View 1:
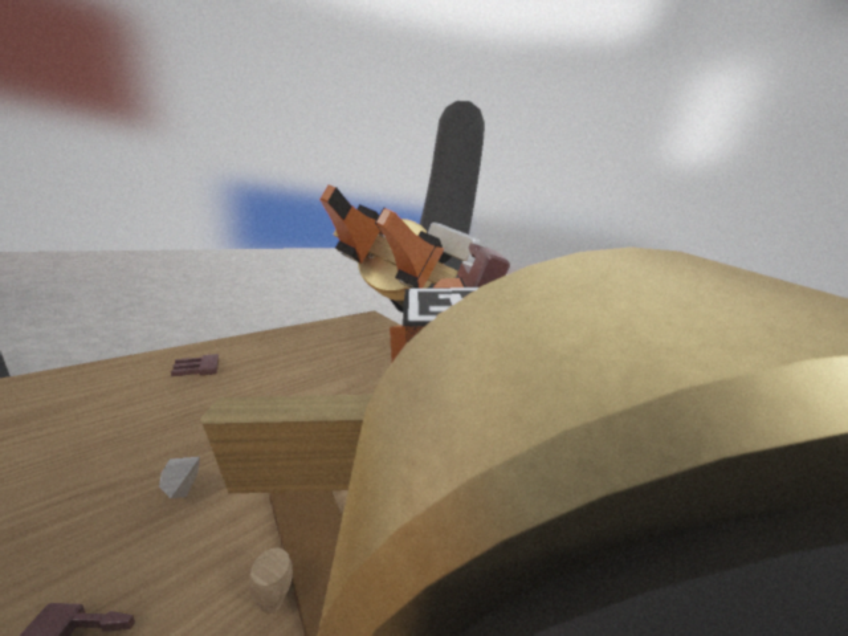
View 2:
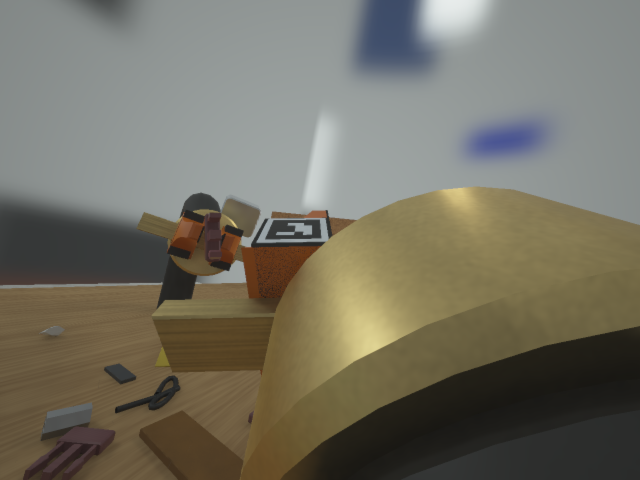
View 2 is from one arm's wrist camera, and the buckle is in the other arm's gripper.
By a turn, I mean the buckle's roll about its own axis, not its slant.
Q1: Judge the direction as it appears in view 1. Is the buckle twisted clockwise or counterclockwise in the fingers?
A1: Clockwise
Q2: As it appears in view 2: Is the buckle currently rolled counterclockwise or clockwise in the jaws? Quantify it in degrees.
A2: Counterclockwise, 21 degrees
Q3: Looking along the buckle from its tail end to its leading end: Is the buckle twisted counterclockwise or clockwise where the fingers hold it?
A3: Clockwise
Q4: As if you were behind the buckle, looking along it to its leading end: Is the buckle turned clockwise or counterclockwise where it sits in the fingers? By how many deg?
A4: Clockwise, 21 degrees
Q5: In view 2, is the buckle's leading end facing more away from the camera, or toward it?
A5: Toward
